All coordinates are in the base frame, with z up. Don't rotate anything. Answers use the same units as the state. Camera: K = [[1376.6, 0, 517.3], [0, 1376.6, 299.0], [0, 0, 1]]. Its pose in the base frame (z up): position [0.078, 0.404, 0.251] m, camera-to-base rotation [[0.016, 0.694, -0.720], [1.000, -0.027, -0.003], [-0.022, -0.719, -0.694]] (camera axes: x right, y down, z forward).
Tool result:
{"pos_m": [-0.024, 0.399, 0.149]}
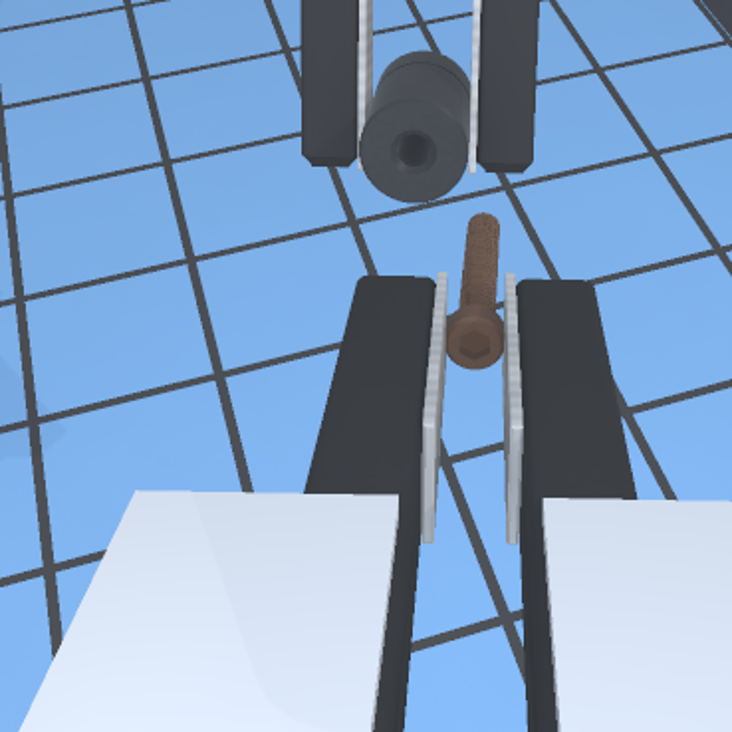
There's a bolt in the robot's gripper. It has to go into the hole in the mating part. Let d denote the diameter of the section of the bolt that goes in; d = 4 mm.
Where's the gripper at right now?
[-0.024, 0.399, 0.149]
